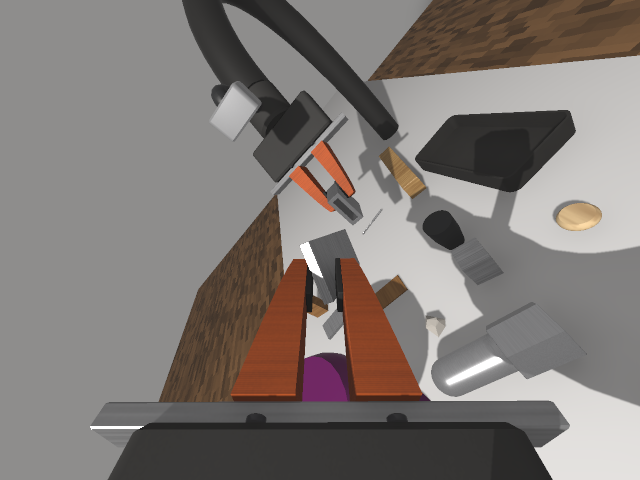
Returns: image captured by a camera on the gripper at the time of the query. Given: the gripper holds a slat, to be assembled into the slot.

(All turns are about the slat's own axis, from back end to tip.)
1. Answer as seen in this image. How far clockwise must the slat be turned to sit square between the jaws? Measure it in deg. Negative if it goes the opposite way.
+23
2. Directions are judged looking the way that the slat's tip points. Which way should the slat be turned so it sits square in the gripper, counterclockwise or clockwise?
clockwise
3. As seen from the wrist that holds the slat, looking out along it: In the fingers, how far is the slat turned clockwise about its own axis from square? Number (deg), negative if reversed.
-23
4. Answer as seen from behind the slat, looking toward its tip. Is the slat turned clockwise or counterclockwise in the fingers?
counterclockwise
